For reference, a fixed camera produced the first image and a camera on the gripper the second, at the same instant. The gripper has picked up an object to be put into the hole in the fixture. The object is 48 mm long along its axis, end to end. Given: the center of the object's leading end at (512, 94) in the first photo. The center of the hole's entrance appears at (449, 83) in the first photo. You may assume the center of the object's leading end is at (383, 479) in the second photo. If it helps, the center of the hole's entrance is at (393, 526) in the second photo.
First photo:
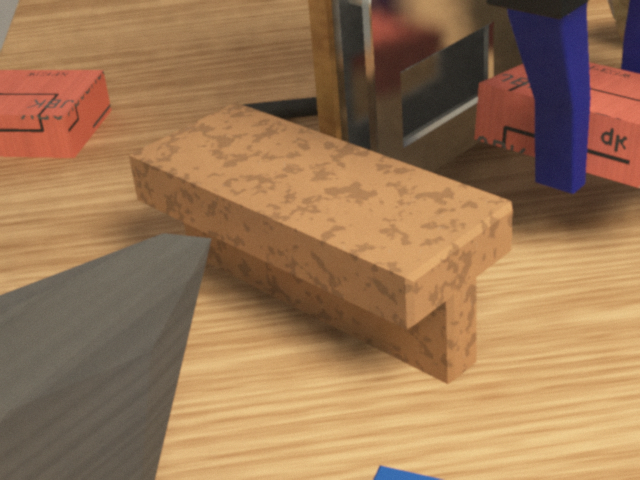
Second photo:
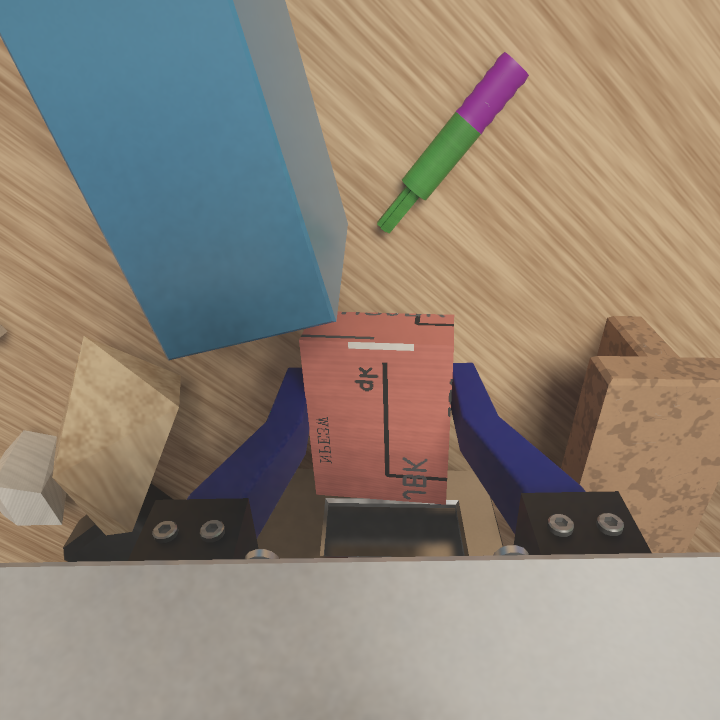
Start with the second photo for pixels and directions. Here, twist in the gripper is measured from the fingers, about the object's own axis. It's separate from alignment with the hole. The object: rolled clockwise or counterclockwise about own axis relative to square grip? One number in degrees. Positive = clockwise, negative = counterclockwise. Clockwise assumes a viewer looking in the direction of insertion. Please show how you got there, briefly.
Across its leading end, its midline runs from (322, 475) to (446, 484)
Square in the fingers, that would run from (320, 480) to (445, 478)
So it's rolled about 8° clockwise
So: 8
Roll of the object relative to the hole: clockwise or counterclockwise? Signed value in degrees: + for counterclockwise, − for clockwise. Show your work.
Across its leading end, its midline runs from (322, 475) to (446, 484)
Matched to the hole, that would run from (320, 480) to (445, 478)
So it's rolled about 8° clockwise
So: -8
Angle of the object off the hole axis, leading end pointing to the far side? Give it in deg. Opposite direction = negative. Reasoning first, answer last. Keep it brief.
Leading end at (383, 479)
30 mm back along its center line: (380, 390)
If it were straight, that would be at (386, 390)
The difference has a component of 0.3 px to the far side
At about 2.24 px/mm, that's 0.3 / 2.24 = 0.1 mm
Its tail end leans asin(0.1 / 30) = 0° that way
So: 0
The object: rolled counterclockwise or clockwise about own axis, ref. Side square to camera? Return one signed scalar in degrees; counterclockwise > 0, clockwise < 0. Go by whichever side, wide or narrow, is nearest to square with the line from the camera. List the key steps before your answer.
Across its leading end, its midline runs from (322, 475) to (446, 484)
Square to the camera, that would run from (320, 480) to (445, 478)
So it's rolled about 8° clockwise
So: -8
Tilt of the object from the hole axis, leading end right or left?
Right
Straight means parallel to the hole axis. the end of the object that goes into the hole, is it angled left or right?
right
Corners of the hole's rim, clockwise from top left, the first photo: (402, 74), (491, 25), (491, 90), (405, 143)
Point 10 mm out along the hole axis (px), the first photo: (479, 91)
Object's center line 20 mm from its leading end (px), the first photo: (579, 112)
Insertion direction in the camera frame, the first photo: [-0.73, -0.32, 0.60]
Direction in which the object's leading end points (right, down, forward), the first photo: [-0.76, -0.30, 0.57]
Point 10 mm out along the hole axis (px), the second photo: (394, 502)
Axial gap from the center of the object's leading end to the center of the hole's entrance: 18.4 mm
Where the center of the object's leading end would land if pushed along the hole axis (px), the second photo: (381, 525)
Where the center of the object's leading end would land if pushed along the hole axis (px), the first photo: (456, 79)
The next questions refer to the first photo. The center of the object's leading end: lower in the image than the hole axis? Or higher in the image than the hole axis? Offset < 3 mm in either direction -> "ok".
ok
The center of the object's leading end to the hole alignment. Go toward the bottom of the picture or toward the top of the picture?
Down
